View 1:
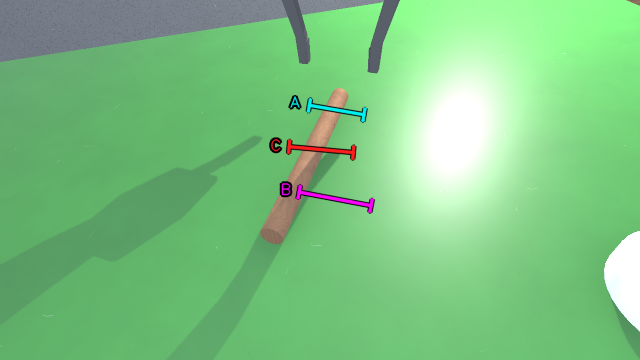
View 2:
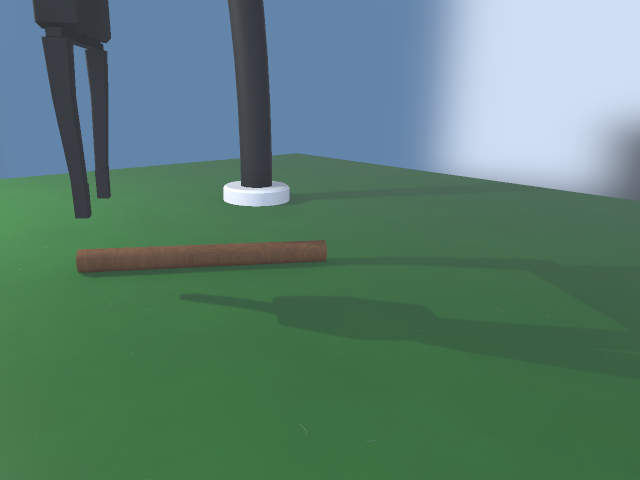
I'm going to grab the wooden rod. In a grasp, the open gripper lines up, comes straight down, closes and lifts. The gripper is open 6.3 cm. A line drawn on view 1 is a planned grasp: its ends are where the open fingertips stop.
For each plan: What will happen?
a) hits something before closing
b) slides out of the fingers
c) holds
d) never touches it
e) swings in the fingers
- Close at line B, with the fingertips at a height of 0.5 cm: a
